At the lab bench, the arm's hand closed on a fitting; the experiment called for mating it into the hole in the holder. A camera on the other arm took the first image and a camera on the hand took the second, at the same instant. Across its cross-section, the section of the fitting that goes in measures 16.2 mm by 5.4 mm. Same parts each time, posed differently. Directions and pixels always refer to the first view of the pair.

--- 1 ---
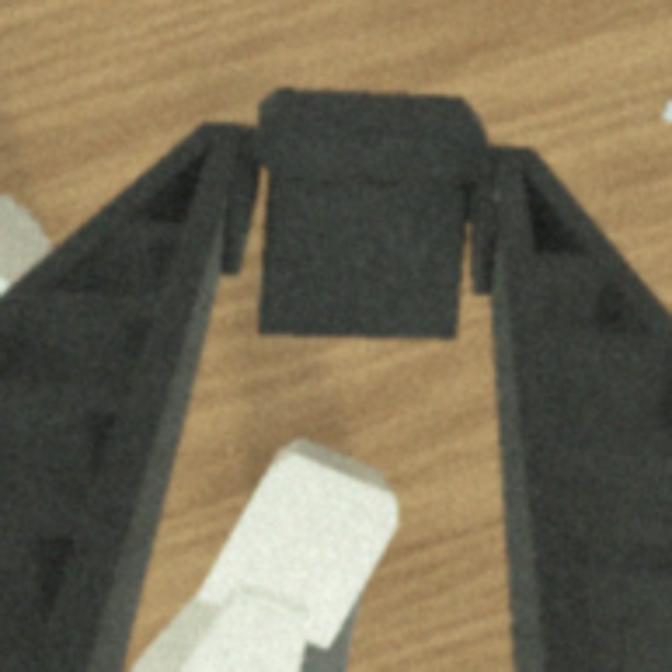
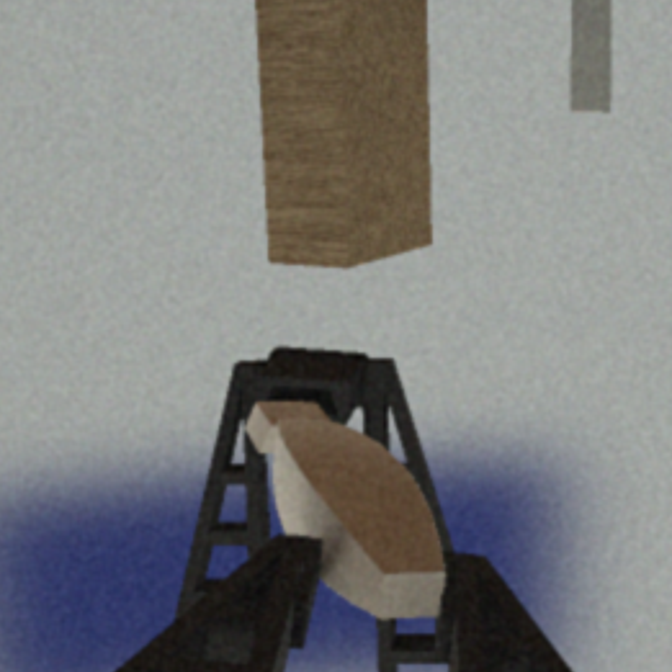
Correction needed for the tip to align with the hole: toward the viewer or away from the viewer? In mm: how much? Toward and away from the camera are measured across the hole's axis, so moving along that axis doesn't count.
toward, 2.8 mm

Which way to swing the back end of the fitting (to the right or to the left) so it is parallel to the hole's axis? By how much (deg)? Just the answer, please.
right, 24°

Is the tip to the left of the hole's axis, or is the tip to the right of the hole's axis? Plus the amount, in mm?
left, 0.2 mm

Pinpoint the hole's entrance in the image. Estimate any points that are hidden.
(356, 318)

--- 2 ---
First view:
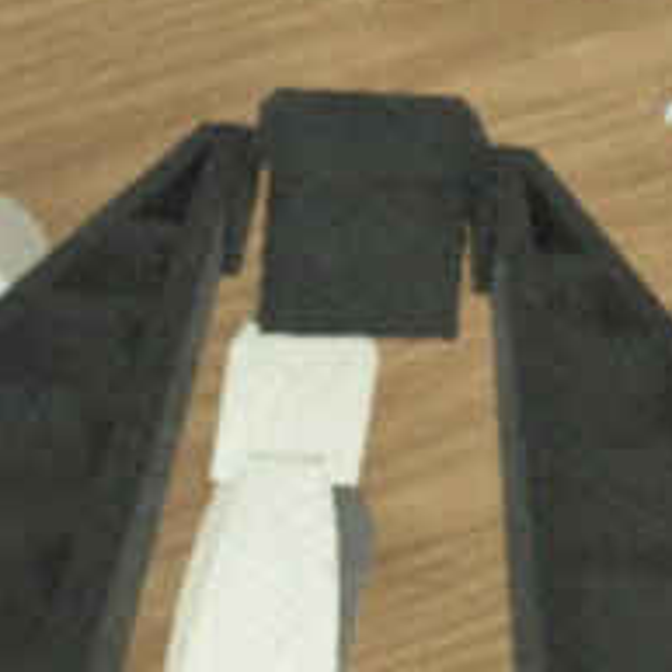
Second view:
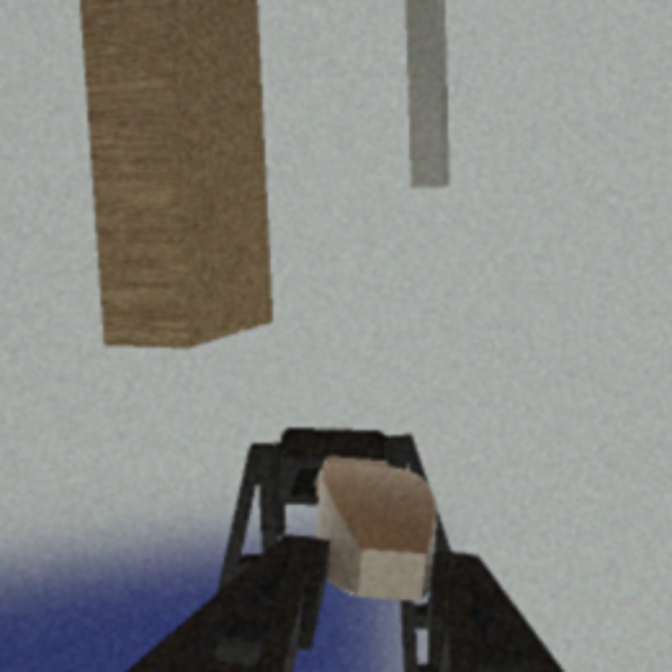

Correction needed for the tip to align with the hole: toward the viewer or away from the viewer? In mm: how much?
toward, 3.2 mm

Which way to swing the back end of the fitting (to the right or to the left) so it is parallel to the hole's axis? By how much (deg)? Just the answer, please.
right, 4°

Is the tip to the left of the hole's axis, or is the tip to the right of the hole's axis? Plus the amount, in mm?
left, 5.4 mm

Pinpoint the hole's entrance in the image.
(356, 318)

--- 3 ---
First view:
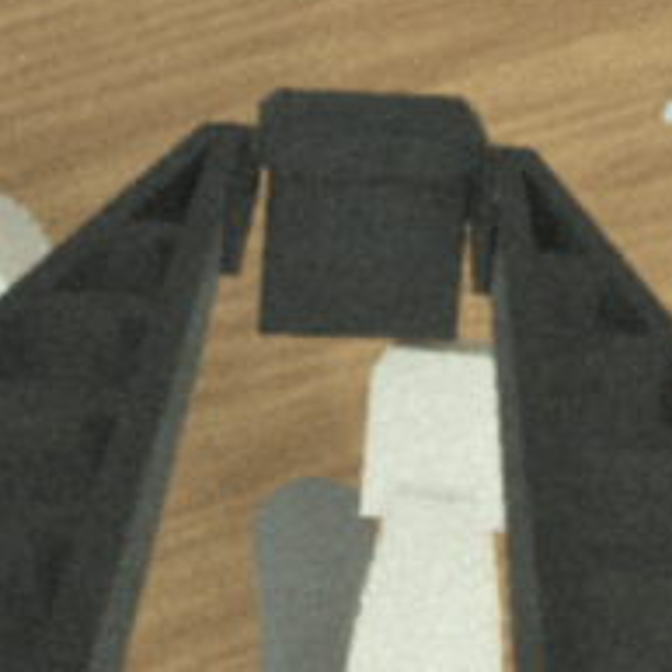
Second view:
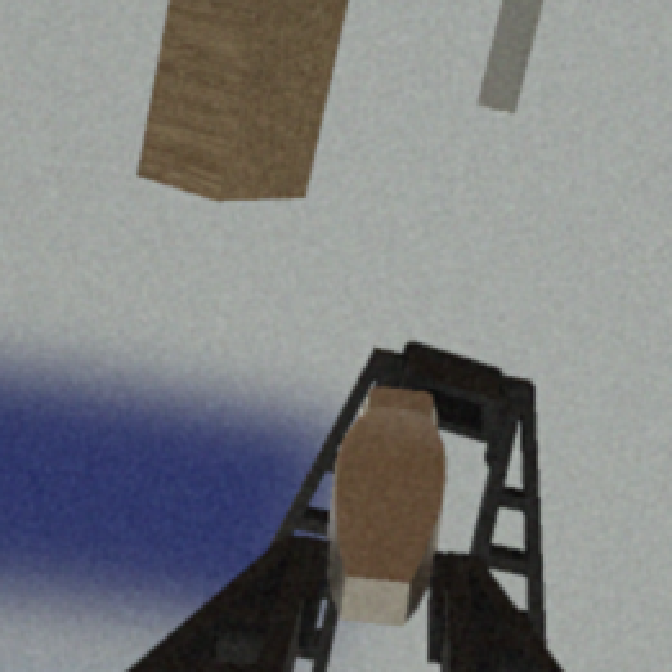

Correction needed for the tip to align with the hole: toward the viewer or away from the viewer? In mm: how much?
toward, 0.9 mm

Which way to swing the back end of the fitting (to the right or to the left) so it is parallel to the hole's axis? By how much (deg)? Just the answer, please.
0°

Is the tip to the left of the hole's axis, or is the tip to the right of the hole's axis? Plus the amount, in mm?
right, 10.5 mm

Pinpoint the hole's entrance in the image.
(356, 318)

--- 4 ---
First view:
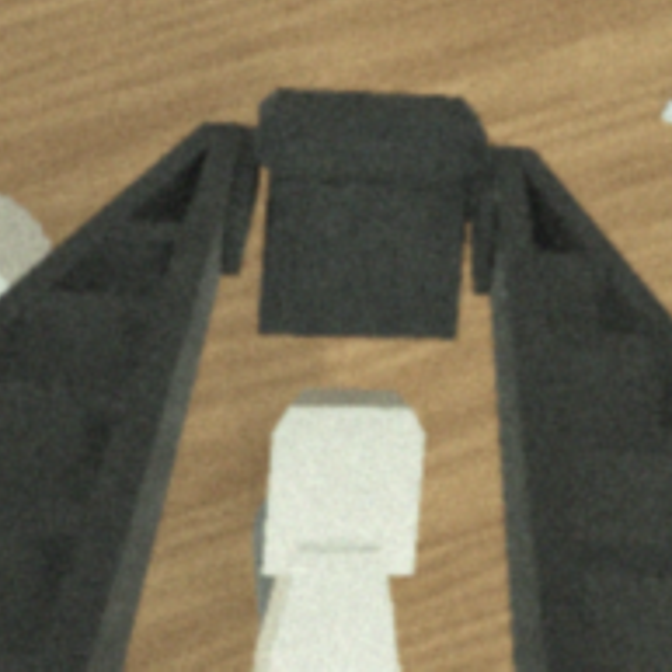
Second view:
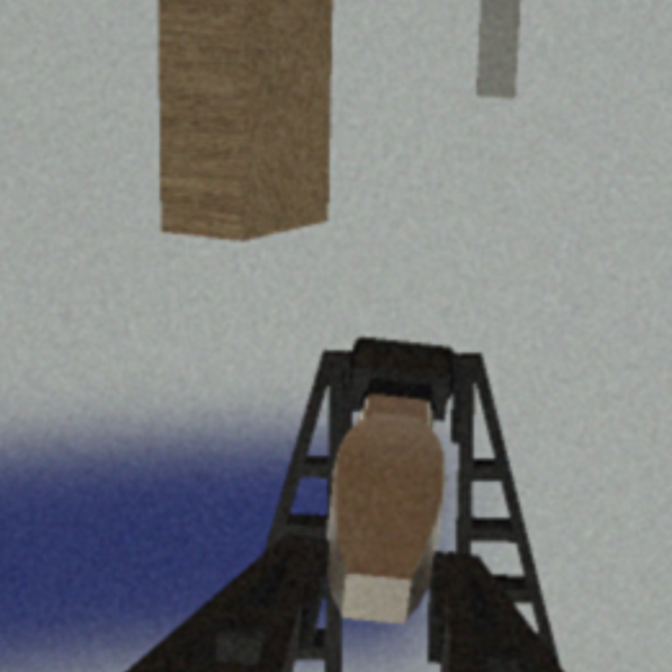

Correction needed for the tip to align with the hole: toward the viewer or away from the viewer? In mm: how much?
0.0 mm

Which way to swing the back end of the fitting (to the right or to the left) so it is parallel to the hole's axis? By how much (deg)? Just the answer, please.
0°

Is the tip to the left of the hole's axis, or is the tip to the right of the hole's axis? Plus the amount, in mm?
0.0 mm

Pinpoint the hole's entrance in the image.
(356, 318)
